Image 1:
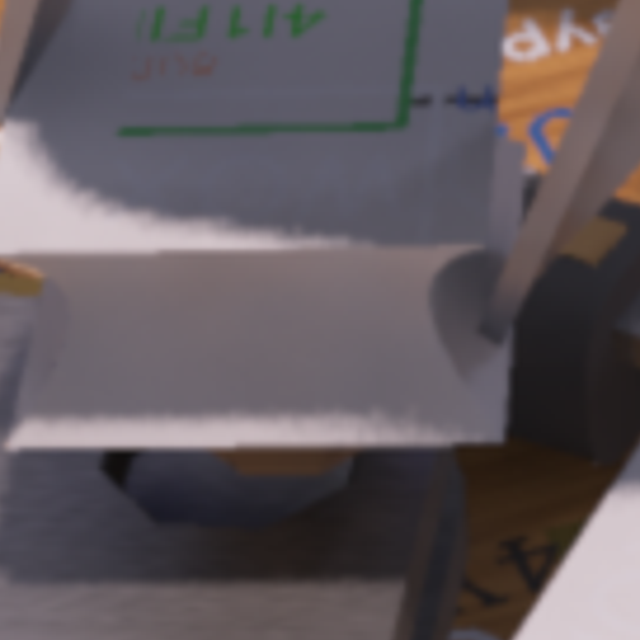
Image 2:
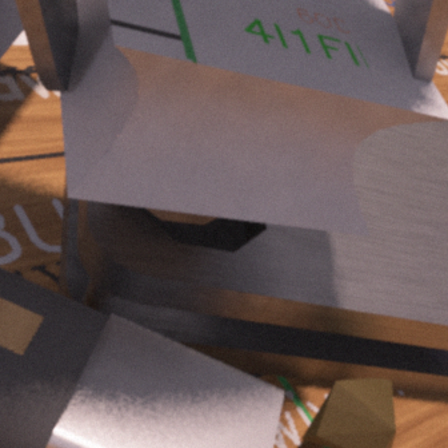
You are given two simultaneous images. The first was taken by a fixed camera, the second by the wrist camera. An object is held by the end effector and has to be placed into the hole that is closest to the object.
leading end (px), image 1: [291, 413]
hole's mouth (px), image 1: [234, 440]
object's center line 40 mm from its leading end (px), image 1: [254, 106]
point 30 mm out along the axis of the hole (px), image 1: [204, 215]
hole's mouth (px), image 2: [199, 195]
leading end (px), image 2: [174, 183]
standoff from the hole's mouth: 2.9 mm
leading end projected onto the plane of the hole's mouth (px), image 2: [169, 194]
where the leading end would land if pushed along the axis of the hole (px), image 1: [294, 434]
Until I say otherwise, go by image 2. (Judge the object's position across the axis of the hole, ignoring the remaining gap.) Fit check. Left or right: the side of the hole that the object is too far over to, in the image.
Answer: Left
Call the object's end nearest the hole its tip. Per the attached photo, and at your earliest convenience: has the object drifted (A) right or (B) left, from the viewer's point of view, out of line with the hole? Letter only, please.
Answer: B
